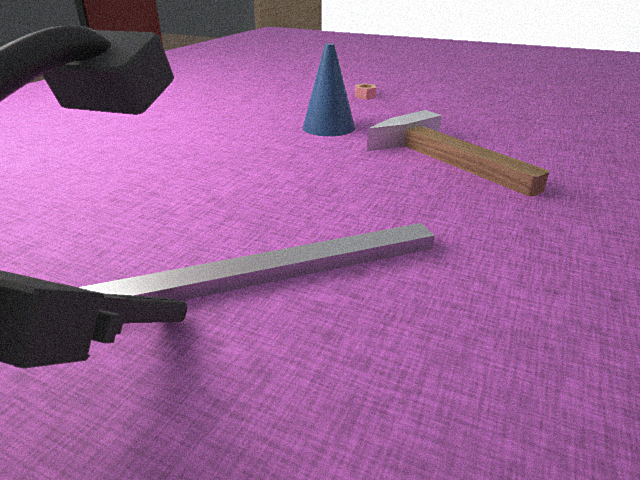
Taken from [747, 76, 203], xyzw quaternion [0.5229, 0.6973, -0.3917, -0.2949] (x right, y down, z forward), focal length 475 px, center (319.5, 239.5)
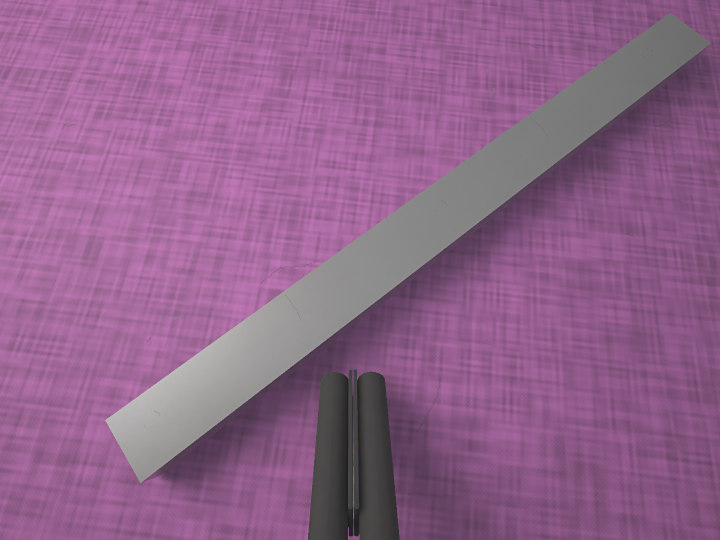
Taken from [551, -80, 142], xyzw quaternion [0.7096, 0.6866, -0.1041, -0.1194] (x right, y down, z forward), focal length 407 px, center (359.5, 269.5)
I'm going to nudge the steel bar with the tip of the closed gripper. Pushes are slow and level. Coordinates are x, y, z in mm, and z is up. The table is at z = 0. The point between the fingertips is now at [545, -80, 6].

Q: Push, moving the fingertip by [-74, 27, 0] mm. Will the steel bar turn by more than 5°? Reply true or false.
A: true

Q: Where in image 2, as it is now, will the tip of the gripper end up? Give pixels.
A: [419, 180]

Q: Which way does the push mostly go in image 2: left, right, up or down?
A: up

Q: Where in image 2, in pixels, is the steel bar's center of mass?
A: [455, 207]

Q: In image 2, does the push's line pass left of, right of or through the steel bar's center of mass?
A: Left of it

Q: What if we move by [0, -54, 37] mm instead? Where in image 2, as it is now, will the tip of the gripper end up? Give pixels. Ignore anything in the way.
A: [122, 384]

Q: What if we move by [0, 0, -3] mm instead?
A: [354, 384]
